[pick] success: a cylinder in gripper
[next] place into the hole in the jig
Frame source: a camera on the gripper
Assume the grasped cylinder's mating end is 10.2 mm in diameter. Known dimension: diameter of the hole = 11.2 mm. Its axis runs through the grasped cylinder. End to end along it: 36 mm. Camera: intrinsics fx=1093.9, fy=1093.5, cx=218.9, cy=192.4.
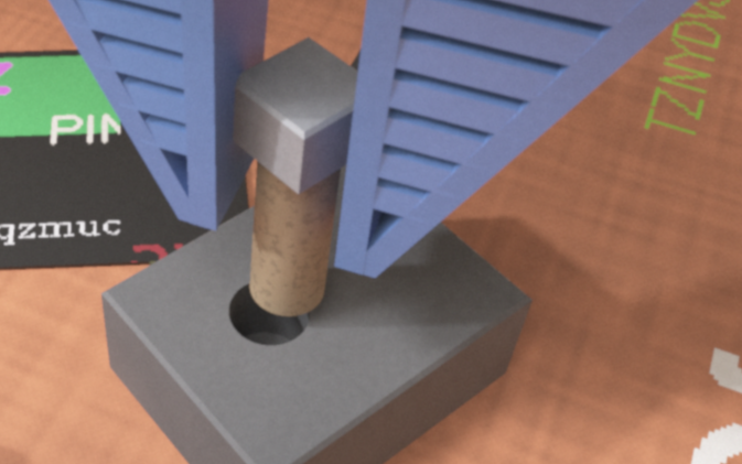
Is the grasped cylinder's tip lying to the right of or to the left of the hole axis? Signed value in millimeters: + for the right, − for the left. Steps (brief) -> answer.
Tip at (287, 286), hole at (269, 311)
Gap along the axis ≈ 2.6 mm
Pushed straight in, it lands at (285, 298)
Its miss has a component of 15.5 px to the right
Scale that way ≈ 7.27 px/mm
Offset = 15.5 / 7.27 = 2.1 mm
=> 2.1
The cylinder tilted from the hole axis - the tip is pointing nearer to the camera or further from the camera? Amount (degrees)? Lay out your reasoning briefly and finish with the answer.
If it were straight, the cylinder would be seen about 38° from end-on
It's seen about 40° from end-on
Its rear end leans 40 - 38 = 2° further from the camera, so its tip points nearer to the camera
=> 2° nearer
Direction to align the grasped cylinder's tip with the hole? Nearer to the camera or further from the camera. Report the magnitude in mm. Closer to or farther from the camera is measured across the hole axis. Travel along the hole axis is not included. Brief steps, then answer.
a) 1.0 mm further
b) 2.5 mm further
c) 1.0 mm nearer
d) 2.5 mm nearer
Tip at (287, 286), hole at (269, 311)
Gap along the axis ≈ 2.6 mm
Pushed straight in, it lands at (285, 298)
Its miss has a component of 14.9 px further from the camera
Scale that way ≈ 5.85 px/mm
Offset = 14.9 / 5.85 = 2.5 mm
=> d
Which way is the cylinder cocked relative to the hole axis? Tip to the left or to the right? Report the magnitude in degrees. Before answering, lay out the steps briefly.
Tip at (287, 286)
30 mm back along its center line: (302, 123)
If it were straight, that would be at (301, 129)
The difference has a component of 1.3 px to the right
At about 8.58 px/mm, that's 1.3 / 8.58 = 0.2 mm
Its rear end leans asin(0.2 / 30) = 0° that way
=> 0°
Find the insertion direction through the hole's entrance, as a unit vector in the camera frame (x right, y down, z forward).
[-0.01, 0.67, 0.74]
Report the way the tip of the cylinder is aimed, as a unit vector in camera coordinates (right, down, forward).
[-0.02, 0.70, 0.72]
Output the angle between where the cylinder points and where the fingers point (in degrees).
0
